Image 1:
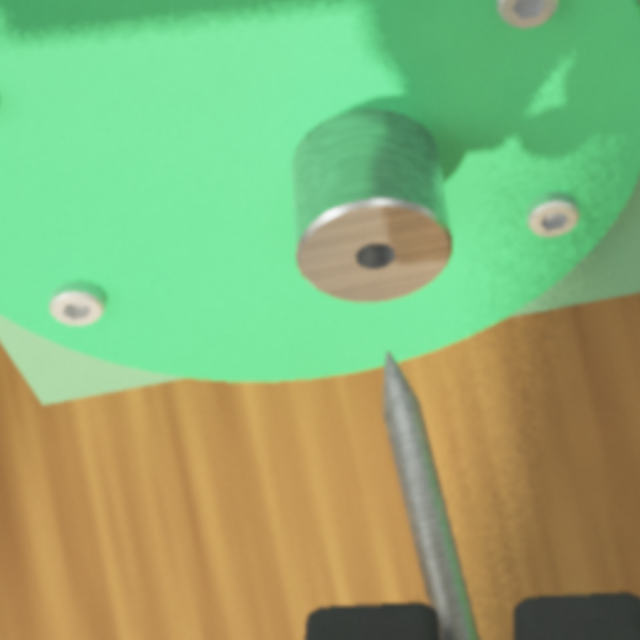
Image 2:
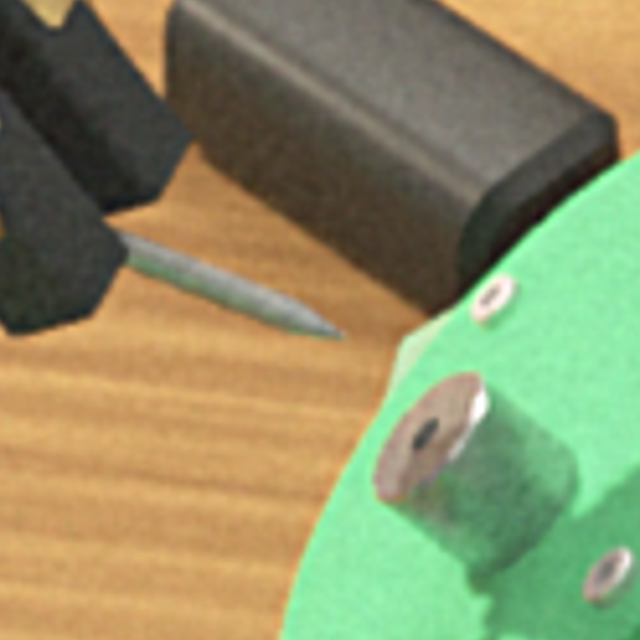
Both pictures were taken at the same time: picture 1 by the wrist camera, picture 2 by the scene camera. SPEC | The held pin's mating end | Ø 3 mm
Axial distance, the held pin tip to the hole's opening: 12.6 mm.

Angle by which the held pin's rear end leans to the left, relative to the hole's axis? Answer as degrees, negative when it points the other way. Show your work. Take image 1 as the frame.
Tip at x=387, y=352
20 mm back along its center line: x=453, y=617
If it were straight, that would be at x=413, y=601
The difference has a component of 38.4 px to the right
At about 14.65 px/mm, that's 38.4 / 14.65 = 2.6 mm
Its rear end leans asin(2.6 / 20) = 7° that way, so its tip points to the left
So: -7

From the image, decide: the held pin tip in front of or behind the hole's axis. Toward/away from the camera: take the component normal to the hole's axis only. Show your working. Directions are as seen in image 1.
Image 1: tip at x=387, y=352, hole at x=375, y=256
Image 2: tip at x=342, y=337, hole at x=425, y=434
Let g be the gap along the axis, d the offset away from image 1's camera, and s the offset to the right in image 1
s ≈ 0.2 mm
In image 1 it looks 7.5 mm out along the axis: 0.77 g + 0.64 d = 7.5
In image 2 it looks -2.0 mm across the axis (down is positive): 0.64 d + 0.77 s = -2.0
Solving: g = 12.5 mm, d = -3.4 mm
So: in front

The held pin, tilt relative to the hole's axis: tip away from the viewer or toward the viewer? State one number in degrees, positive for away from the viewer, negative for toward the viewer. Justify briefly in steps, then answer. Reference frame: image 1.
If it were straight, the held pin would be seen about 55° from end-on
It's seen about 71° from end-on
Its rear end leans 71 - 55 = 16° away from the viewer, so its tip points toward the viewer
So: -16

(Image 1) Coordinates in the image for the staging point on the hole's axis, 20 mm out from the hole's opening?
x=396, y=459

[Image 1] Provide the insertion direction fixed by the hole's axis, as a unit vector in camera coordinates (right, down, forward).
[-0.13, -0.68, 0.72]

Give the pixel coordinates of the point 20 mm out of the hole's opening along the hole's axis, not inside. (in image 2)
x=252, y=296

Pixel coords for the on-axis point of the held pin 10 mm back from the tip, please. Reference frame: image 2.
x=233, y=293

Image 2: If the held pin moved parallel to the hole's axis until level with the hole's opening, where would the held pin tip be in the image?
x=450, y=423

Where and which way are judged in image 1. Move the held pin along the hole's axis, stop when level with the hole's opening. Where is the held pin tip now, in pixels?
x=374, y=230

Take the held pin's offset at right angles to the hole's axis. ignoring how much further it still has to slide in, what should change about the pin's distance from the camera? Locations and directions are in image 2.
make it farther

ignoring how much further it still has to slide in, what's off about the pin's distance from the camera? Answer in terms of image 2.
it's too close

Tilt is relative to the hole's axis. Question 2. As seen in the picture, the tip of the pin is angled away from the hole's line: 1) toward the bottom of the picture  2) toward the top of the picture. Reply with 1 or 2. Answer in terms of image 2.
2

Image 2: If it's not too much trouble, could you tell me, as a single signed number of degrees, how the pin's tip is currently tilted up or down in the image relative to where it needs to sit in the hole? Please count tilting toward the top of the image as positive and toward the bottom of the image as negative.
+16°
